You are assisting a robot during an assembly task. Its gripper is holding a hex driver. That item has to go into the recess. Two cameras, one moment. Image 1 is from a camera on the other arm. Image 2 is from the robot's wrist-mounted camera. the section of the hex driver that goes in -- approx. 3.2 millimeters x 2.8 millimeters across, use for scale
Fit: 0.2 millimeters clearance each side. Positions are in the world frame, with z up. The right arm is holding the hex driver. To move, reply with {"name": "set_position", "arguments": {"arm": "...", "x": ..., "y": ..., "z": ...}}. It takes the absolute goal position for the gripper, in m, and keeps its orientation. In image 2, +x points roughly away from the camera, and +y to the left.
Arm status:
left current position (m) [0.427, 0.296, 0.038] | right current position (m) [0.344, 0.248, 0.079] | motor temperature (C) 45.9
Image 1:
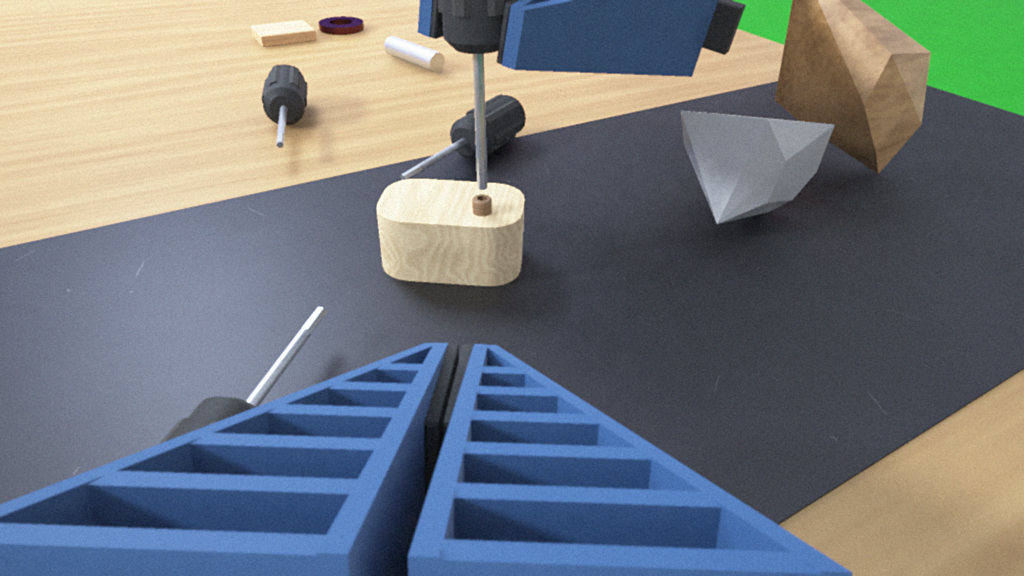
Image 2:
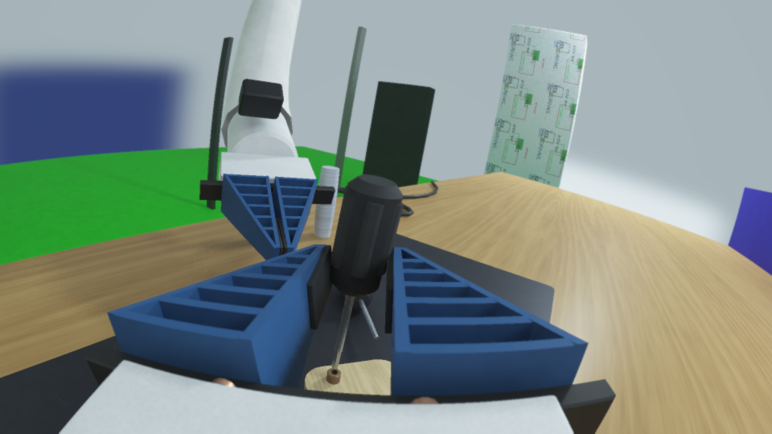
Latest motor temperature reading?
45.9 C

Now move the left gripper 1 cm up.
{"name": "set_position", "arguments": {"arm": "left", "x": 0.427, "y": 0.296, "z": 0.048}}
